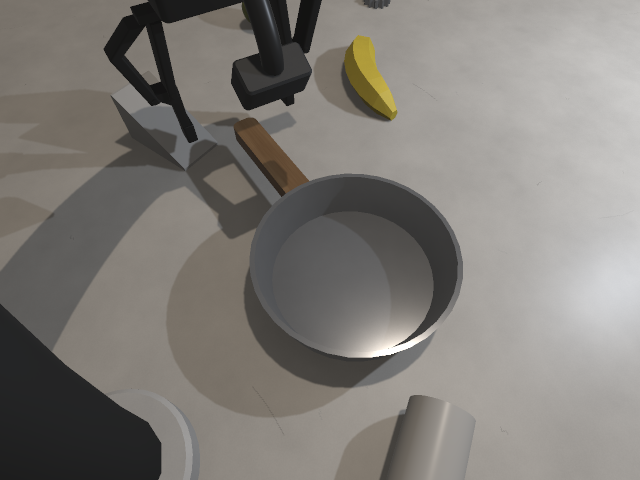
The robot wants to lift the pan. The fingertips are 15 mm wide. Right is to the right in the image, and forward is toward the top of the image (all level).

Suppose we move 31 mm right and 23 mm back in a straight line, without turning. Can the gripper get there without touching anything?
Yes.
